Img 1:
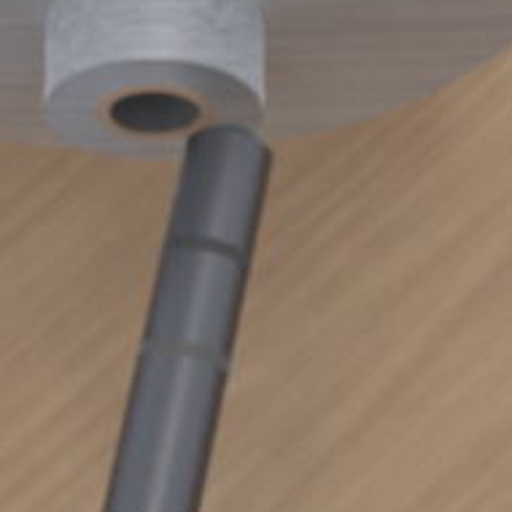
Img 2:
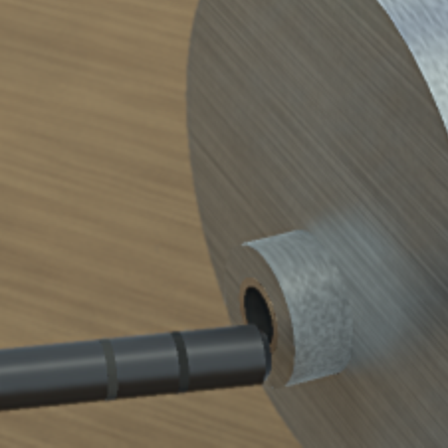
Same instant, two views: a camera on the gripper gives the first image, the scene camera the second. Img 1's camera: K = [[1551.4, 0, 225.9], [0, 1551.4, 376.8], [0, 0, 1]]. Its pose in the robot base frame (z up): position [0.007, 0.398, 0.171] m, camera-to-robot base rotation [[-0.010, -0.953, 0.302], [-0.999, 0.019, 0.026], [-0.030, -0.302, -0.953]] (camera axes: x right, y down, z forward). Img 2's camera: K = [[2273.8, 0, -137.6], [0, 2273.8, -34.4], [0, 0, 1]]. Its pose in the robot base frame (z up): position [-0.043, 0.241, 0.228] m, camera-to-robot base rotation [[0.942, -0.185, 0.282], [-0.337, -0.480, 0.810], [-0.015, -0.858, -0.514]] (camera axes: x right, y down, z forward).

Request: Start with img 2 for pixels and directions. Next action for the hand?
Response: Swing the held part's rear end 8° down in the image and 8° toward the camera, pivoting on its leading end. Move the held part 4 mm up in the image and 4 mm away from the camera. Then slide it straight in.
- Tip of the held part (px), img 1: (232, 138)
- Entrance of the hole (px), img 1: (154, 112)
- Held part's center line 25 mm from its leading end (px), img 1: (158, 474)
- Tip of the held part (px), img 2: (265, 353)
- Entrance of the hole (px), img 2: (258, 316)
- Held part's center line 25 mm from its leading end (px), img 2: (29, 377)
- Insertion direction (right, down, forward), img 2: [0.94, -0.18, 0.28]
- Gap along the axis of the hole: 2 mm
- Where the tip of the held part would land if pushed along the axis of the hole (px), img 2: (283, 348)
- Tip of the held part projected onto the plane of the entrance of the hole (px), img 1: (232, 111)
